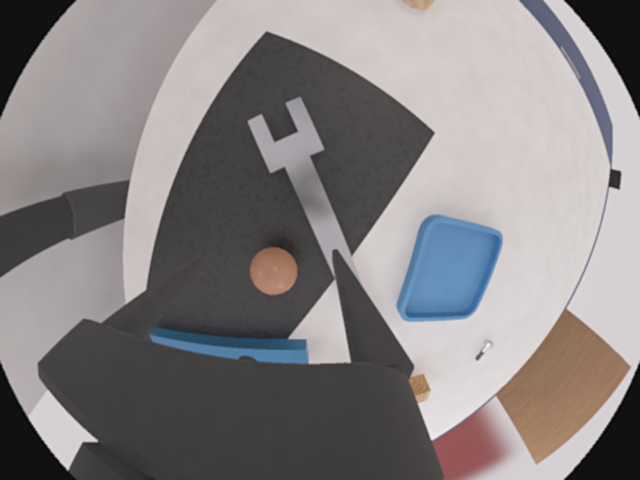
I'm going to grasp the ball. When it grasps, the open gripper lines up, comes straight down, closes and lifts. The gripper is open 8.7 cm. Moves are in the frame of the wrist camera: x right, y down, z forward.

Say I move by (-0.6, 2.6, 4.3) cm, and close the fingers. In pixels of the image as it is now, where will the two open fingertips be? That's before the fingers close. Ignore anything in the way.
(229, 280) and (322, 281)

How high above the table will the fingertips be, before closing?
4.6 cm

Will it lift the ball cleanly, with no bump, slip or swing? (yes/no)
no

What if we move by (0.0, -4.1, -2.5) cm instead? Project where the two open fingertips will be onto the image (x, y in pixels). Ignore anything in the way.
(195, 193) and (334, 186)

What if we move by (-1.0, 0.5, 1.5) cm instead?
(210, 260) and (317, 260)

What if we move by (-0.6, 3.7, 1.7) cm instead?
(218, 298) and (323, 301)

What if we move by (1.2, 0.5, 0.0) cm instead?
(227, 262) and (350, 262)

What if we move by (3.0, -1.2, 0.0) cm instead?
(249, 239) and (375, 237)

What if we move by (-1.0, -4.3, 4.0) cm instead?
(224, 206) and (317, 202)

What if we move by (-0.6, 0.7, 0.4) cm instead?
(208, 264) and (323, 265)
